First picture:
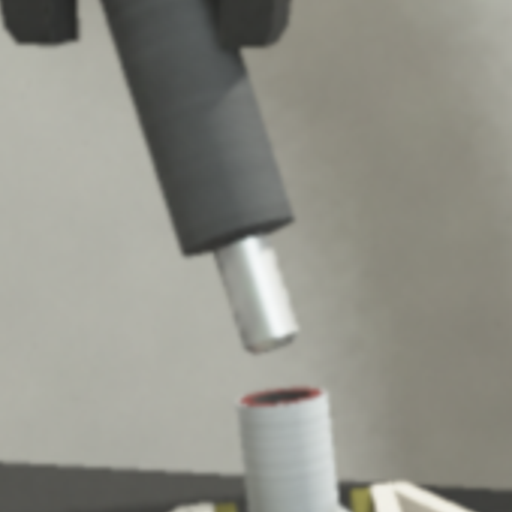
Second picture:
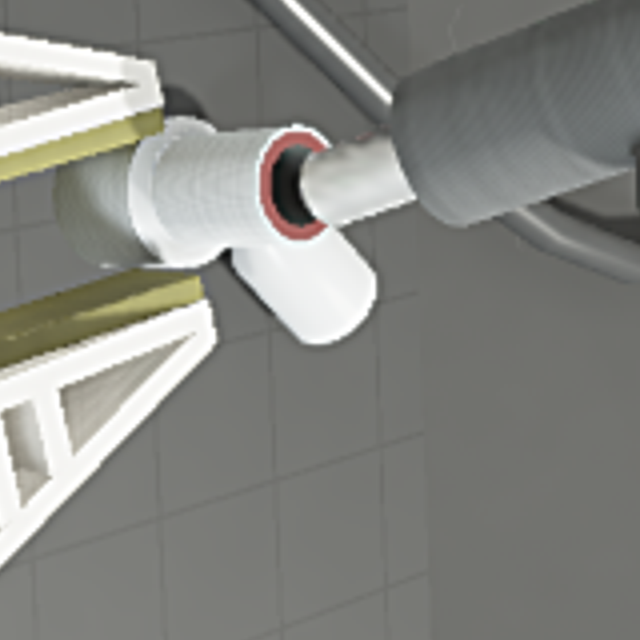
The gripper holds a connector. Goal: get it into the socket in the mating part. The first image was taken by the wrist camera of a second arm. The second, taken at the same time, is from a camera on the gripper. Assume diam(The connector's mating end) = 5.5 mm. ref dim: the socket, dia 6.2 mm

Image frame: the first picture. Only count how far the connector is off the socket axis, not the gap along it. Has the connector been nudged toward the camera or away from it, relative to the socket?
Toward it
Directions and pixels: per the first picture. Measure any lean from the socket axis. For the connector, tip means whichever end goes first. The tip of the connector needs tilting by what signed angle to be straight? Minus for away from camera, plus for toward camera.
-13°
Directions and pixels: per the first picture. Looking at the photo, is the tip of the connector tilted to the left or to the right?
To the right.
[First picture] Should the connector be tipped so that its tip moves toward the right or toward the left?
Its tip should move toward the left.
